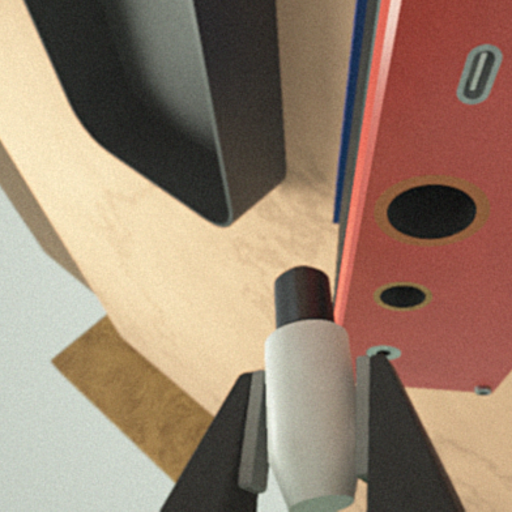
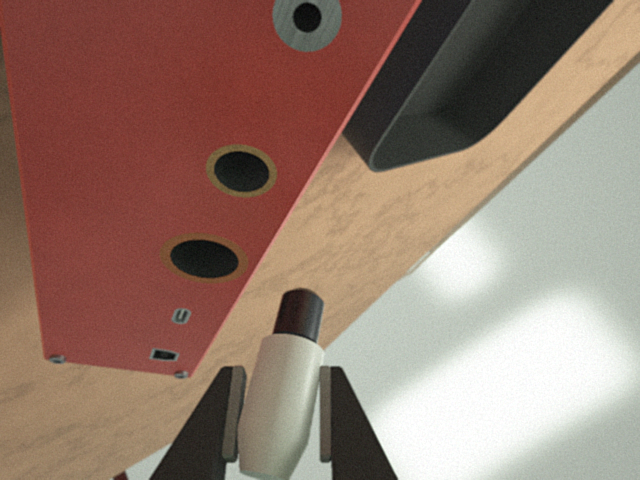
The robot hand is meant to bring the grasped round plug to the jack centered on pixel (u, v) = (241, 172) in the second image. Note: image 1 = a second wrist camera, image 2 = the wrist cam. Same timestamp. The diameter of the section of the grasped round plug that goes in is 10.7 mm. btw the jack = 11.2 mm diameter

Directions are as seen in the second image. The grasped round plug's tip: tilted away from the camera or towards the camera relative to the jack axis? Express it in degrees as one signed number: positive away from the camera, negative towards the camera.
-1.6
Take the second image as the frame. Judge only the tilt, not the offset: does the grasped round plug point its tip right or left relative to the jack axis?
Right
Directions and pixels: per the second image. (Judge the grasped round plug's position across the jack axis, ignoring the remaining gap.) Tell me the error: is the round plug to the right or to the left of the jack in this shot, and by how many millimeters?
To the right, 15 millimeters
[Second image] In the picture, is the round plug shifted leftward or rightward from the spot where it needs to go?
It's shifted rightward.
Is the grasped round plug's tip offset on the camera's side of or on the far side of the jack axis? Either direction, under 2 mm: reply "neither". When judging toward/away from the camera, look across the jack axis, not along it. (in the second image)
Far side
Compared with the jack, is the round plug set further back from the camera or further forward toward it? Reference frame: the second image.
Further back
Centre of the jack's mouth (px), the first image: (402,296)
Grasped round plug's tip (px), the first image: (301,277)
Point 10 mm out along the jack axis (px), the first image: (403,335)
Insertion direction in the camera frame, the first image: [0.03, -0.77, 0.64]
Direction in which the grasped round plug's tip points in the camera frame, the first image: [-0.15, -0.72, 0.68]
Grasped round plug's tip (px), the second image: (304,295)
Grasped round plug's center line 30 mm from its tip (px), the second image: (276,422)
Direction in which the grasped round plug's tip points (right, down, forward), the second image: [0.17, -0.77, 0.61]
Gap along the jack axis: 11 mm
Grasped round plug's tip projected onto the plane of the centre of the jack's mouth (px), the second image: (304,260)
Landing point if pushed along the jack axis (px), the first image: (307,231)
